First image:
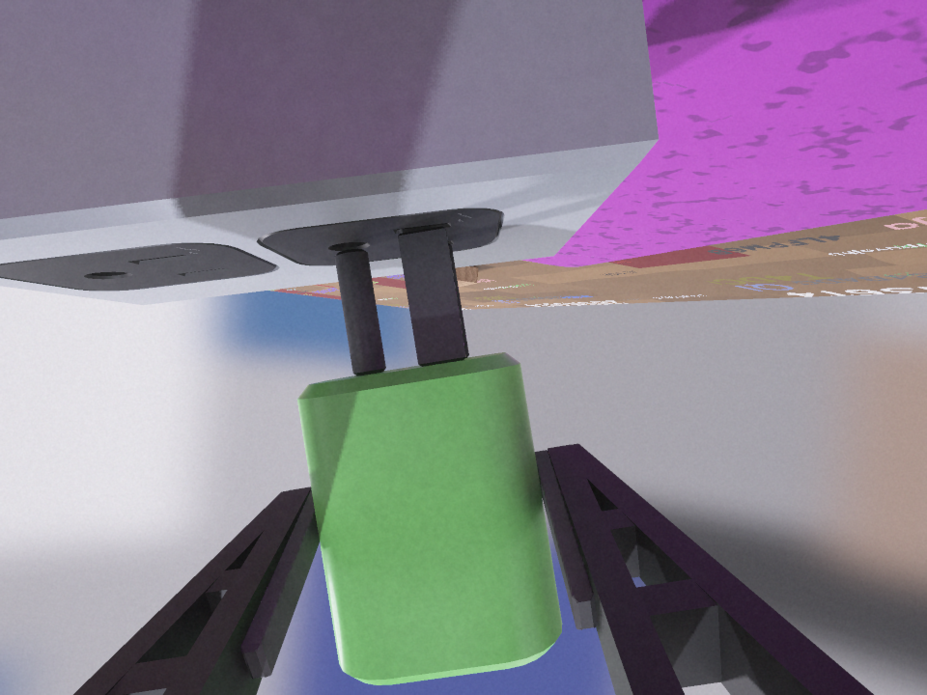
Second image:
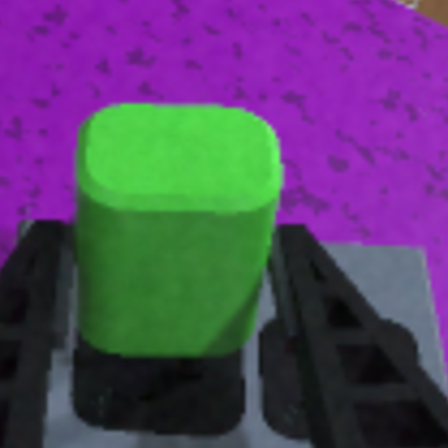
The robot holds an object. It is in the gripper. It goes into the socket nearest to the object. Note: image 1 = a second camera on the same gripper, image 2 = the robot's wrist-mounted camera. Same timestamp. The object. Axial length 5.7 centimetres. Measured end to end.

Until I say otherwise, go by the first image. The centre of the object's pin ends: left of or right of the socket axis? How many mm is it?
right, 0.1 mm

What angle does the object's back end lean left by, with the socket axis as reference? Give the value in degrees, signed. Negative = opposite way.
-2

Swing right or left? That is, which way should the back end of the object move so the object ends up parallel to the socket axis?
left
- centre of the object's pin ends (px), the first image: (391,245)
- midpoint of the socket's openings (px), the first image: (390,241)
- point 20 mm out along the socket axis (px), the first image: (406,381)
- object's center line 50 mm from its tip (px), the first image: (446,592)
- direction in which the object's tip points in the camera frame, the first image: [-0.16, -0.99, 0.00]
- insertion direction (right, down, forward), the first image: [-0.12, -0.99, 0.00]
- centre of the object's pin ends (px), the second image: (158,365)
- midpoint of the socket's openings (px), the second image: (159,367)
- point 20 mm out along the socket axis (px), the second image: (170,302)
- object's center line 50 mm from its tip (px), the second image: (176,179)
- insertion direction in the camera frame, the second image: [-0.08, 0.81, 0.58]
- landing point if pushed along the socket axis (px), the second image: (158,367)
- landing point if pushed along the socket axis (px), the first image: (390,241)
